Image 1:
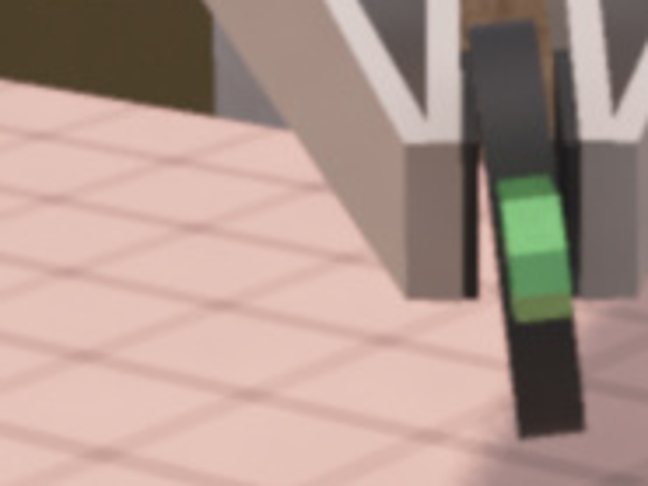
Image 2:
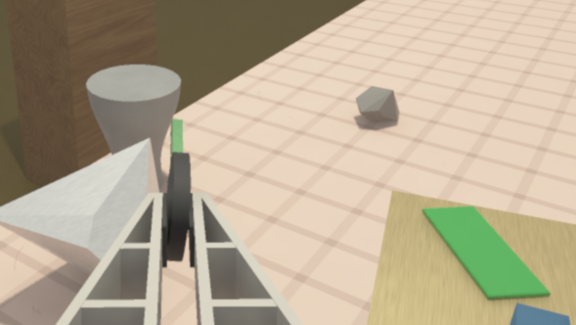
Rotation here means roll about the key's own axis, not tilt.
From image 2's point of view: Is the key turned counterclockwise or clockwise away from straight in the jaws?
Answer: Clockwise
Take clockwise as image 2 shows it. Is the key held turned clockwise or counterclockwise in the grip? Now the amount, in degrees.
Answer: 7° clockwise
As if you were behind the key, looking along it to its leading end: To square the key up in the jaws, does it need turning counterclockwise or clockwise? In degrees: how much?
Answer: 7° counterclockwise
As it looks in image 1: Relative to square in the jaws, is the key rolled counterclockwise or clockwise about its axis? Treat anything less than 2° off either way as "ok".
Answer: Counterclockwise
